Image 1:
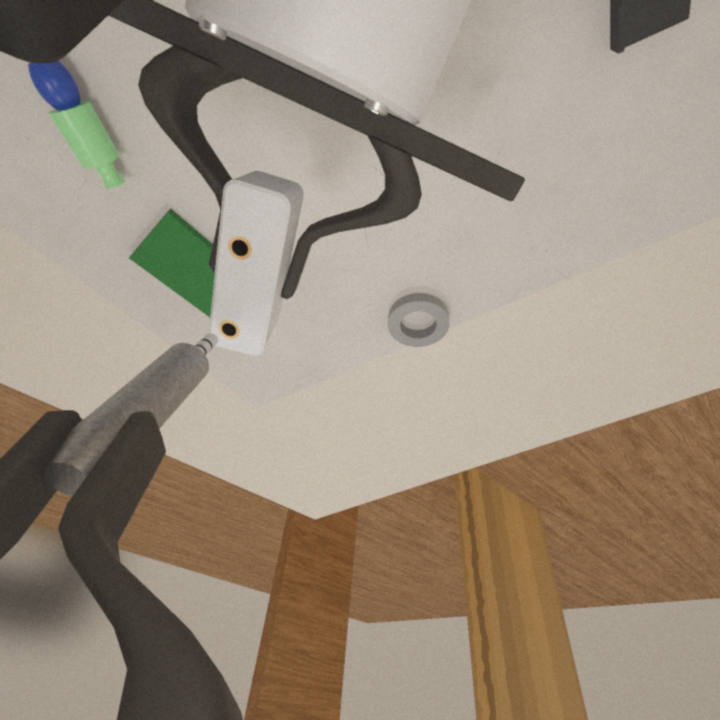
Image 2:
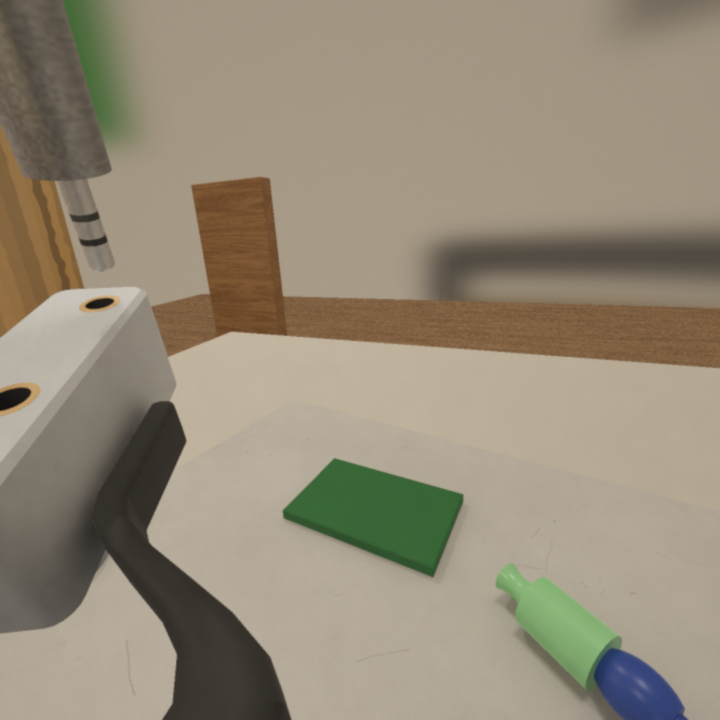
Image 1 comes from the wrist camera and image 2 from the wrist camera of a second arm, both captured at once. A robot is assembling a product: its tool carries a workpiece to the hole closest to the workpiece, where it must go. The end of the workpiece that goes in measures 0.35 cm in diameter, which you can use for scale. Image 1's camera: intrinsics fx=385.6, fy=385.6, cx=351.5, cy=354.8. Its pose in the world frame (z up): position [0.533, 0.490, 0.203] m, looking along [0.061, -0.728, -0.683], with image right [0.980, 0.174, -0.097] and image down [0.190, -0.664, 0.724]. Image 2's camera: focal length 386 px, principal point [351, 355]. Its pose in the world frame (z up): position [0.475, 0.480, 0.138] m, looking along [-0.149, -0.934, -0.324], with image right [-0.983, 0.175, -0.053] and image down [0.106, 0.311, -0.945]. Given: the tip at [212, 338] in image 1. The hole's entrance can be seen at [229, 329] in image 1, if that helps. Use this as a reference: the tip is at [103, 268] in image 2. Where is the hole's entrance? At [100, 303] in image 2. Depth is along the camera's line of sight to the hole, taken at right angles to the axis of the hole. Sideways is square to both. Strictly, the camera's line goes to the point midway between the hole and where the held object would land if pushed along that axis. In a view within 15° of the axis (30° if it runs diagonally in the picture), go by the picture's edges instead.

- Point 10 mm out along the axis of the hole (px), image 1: [216, 347]
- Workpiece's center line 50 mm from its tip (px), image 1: [74, 473]
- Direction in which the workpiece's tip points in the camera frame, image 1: [0.09, -0.44, 0.89]
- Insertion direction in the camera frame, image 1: [0.05, -0.51, 0.86]
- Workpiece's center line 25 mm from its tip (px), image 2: [32, 67]
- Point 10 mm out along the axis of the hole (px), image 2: [74, 242]
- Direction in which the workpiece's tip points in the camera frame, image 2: [-0.07, 0.78, 0.62]
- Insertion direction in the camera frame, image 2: [0.00, 0.82, 0.57]
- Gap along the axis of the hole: 5.9 mm
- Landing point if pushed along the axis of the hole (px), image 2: [116, 302]
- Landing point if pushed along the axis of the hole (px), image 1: [220, 328]
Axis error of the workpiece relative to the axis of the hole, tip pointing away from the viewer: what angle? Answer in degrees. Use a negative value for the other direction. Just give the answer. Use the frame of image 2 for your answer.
+5
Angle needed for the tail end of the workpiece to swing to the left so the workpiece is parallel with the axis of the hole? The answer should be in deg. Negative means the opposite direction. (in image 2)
+1
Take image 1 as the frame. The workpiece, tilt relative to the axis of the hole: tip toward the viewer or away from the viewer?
Away
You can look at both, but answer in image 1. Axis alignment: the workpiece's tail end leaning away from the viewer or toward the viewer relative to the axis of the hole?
Toward
